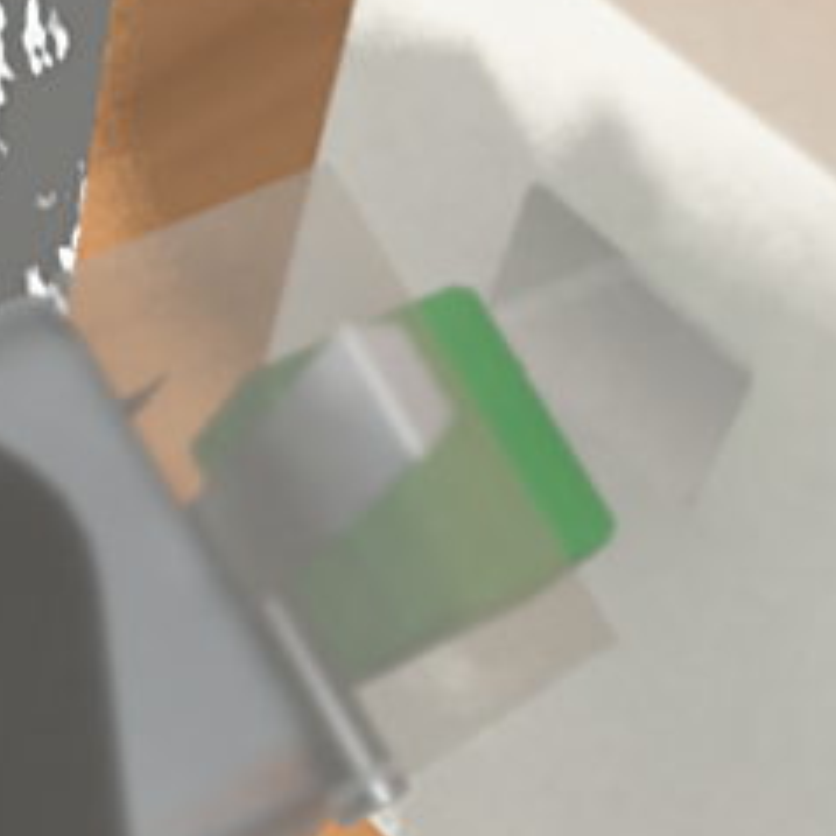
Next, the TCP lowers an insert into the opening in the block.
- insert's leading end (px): (502, 441)
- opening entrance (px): (609, 344)
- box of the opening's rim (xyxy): [479, 174, 760, 514]
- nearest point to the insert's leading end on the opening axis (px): (539, 375)
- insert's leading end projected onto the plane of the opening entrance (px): (571, 411)
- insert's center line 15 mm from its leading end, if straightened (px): (226, 564)
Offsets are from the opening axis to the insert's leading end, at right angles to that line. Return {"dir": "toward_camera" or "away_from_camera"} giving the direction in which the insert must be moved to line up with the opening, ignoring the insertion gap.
{"dir": "toward_camera"}
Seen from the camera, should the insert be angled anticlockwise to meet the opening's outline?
Yes
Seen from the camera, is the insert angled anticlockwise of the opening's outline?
No
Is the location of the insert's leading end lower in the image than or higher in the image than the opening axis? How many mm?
2.0 mm lower
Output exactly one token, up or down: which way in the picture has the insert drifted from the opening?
down
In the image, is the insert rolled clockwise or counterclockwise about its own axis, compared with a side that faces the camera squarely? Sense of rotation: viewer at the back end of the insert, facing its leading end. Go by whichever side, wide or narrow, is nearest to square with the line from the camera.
counterclockwise
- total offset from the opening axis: 4.3 mm
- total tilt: 1 degree
